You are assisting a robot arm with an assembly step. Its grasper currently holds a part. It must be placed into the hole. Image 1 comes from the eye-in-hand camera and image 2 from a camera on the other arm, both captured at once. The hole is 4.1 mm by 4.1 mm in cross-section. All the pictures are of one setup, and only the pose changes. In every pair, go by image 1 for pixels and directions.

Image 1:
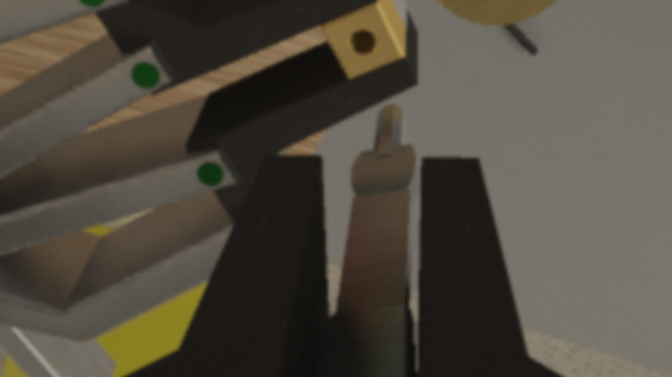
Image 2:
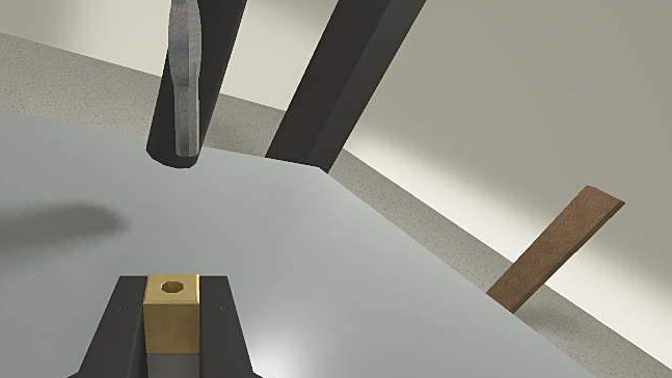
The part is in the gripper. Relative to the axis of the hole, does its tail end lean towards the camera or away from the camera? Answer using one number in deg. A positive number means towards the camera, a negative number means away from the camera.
0
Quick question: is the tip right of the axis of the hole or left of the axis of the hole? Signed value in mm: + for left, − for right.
-5.3
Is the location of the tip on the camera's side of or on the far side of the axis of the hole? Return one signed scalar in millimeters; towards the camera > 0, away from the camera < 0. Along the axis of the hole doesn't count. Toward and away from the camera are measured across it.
-0.2
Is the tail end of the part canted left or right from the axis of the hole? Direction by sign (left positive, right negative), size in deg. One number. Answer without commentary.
1
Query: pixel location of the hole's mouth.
(362, 42)
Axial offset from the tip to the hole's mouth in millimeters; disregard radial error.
23.4 mm

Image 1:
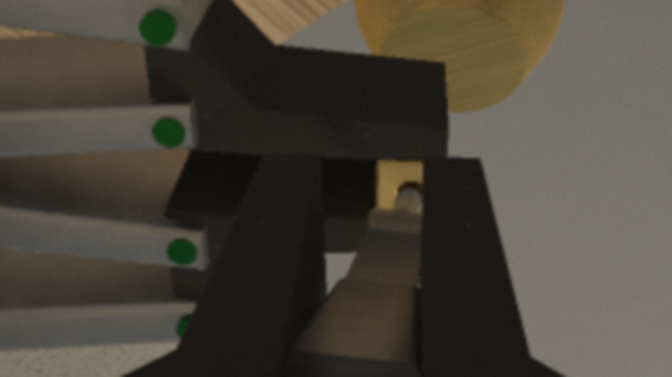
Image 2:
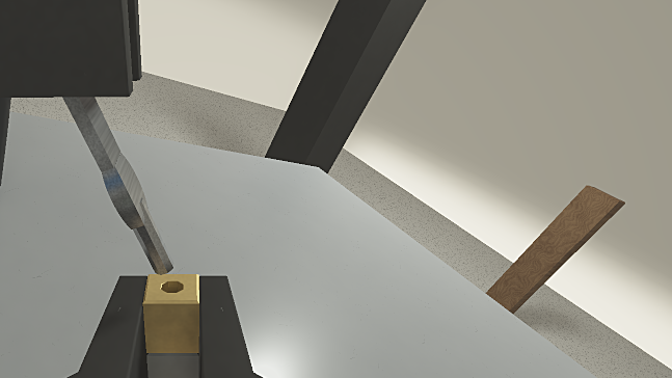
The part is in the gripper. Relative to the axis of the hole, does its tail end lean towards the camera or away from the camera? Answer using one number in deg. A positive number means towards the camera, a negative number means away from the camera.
21
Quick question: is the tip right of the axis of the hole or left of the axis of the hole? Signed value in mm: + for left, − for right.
0.3
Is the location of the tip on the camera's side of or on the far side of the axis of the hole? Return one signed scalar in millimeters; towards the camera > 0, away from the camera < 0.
1.2
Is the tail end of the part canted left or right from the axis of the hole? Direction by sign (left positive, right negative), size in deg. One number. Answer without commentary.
4
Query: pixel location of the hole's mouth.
(410, 193)
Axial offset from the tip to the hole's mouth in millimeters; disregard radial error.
4.0 mm
